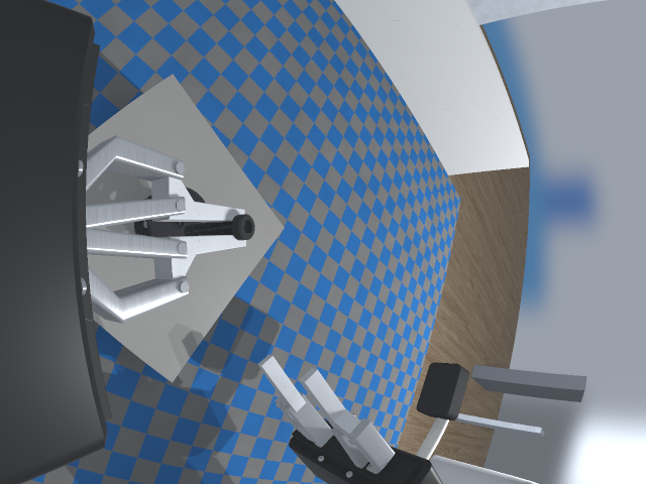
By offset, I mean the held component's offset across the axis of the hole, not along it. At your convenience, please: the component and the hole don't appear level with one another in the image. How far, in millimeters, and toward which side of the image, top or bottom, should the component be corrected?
Toward the top, 7 mm
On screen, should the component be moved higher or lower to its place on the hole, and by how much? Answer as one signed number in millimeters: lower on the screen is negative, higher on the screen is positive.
+7 mm
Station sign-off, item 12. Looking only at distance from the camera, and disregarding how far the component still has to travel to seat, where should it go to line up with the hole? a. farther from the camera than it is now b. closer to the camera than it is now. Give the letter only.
a
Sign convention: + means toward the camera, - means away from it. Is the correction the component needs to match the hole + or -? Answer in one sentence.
The correction is -.
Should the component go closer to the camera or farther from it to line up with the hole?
Farther
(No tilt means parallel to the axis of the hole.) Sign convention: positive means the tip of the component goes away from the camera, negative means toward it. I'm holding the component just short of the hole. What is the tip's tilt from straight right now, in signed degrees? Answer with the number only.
-17
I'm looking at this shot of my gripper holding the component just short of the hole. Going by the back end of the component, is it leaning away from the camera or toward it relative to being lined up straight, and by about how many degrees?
Away from the camera, 17°
